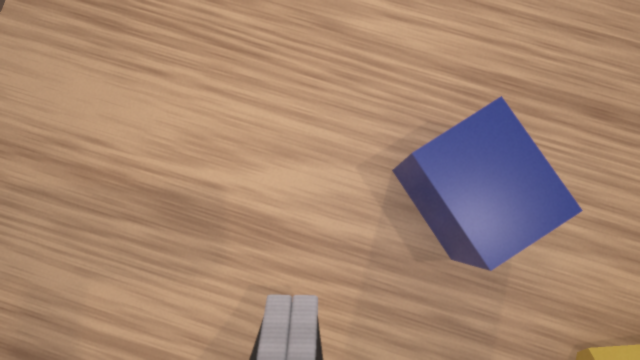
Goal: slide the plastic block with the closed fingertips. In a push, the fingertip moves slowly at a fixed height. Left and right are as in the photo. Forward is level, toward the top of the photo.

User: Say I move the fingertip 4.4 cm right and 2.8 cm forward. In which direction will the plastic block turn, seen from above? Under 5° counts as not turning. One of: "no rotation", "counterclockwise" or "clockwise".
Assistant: no rotation

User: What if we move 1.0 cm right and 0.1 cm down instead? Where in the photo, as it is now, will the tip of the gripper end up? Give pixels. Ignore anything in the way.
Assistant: (327, 304)

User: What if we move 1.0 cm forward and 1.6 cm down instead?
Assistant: (297, 262)

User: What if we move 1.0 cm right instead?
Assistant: (329, 305)

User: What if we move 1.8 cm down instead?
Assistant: (297, 294)
